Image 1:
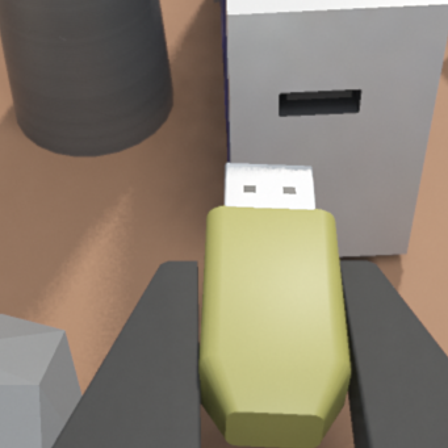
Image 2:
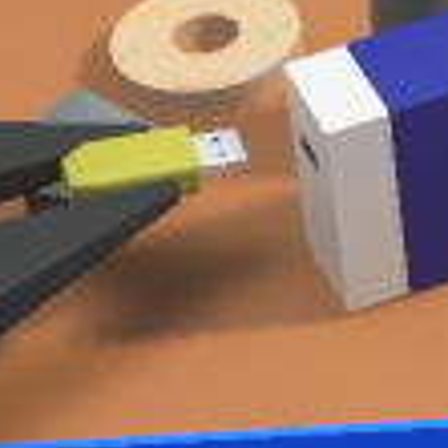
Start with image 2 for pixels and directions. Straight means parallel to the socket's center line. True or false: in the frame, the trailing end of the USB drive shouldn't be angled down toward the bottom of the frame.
False

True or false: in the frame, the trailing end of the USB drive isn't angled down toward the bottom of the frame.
True

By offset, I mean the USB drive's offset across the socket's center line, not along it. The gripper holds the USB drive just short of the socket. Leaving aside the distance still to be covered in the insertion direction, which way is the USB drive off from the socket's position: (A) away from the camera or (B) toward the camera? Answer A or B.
A

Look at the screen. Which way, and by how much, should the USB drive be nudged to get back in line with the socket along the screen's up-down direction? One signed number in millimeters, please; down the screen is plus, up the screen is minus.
+4.9 mm
